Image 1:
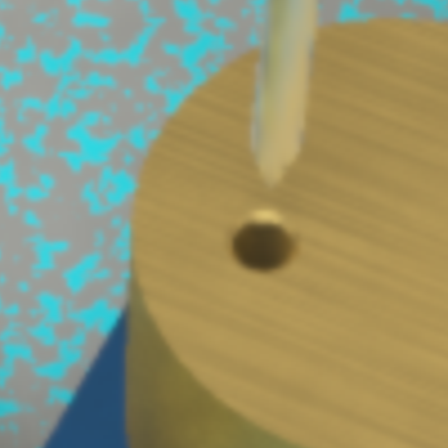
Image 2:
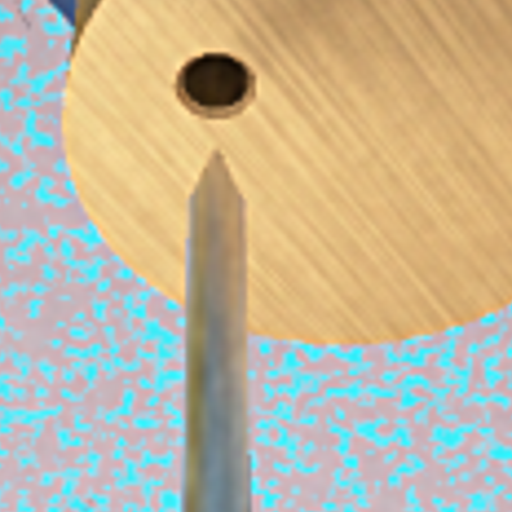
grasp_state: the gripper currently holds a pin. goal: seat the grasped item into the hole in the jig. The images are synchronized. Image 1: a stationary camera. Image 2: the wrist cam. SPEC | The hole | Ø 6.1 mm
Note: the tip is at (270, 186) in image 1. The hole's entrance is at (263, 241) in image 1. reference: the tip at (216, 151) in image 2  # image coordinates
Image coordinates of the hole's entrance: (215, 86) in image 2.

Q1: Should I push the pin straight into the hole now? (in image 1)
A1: Yes. It's lined up and straight, so guide it straight in.
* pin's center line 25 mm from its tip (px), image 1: (289, 28)
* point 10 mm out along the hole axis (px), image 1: (268, 183)
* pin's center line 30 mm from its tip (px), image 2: (216, 406)
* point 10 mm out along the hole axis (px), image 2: (214, 153)
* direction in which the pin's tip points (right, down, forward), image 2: [0.00, -0.69, 0.72]
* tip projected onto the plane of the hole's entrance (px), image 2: (217, 87)
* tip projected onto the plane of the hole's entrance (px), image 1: (265, 241)
